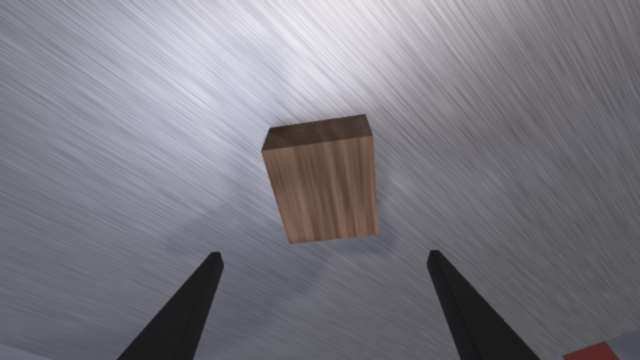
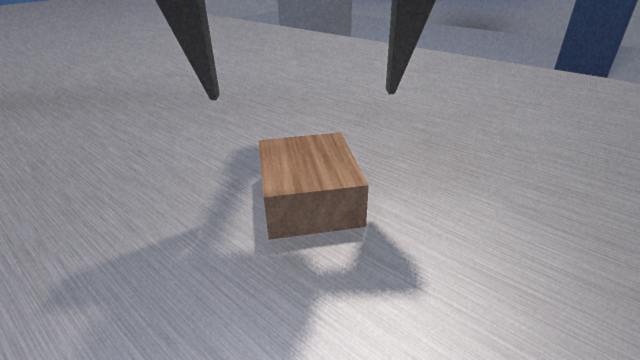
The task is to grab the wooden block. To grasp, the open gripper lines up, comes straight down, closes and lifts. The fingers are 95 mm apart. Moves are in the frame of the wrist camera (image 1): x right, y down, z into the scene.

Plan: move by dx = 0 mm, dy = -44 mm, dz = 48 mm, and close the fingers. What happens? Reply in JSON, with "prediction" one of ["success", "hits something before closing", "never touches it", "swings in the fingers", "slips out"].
{"prediction": "success"}

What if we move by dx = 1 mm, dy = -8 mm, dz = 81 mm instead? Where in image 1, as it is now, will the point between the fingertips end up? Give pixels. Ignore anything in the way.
[324, 217]

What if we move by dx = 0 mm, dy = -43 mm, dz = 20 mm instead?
[324, 165]

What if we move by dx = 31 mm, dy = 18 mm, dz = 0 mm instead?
[391, 296]

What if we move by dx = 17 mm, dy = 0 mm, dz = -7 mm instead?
[364, 262]
